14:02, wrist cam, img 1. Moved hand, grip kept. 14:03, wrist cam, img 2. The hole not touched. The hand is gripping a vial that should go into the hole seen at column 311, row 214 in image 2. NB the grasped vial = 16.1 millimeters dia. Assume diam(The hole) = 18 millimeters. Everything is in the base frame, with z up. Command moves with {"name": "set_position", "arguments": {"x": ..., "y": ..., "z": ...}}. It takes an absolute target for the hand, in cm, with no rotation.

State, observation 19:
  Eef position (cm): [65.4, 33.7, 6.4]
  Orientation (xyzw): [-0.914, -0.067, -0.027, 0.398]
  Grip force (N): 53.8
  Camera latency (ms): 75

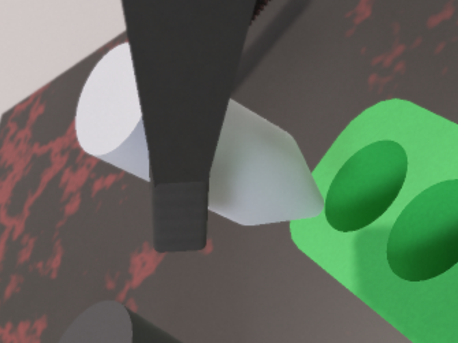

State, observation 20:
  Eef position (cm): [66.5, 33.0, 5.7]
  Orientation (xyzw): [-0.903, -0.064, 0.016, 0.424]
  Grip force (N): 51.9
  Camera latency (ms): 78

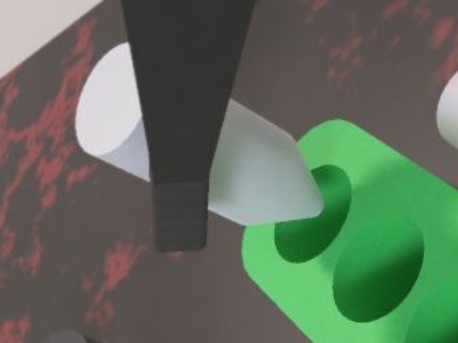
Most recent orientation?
[-0.903, -0.064, 0.016, 0.424]
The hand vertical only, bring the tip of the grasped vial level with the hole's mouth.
{"name": "set_position", "arguments": {"x": 66.5, "y": 33.0, "z": 5.7}}
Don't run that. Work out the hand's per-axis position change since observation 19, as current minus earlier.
[1.1, -0.7, -0.7]
